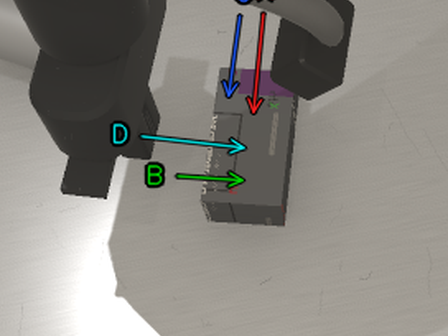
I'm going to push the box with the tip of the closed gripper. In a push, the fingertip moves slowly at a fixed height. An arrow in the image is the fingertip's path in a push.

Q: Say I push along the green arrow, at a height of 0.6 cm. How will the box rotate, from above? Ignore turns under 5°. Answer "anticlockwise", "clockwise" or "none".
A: anticlockwise
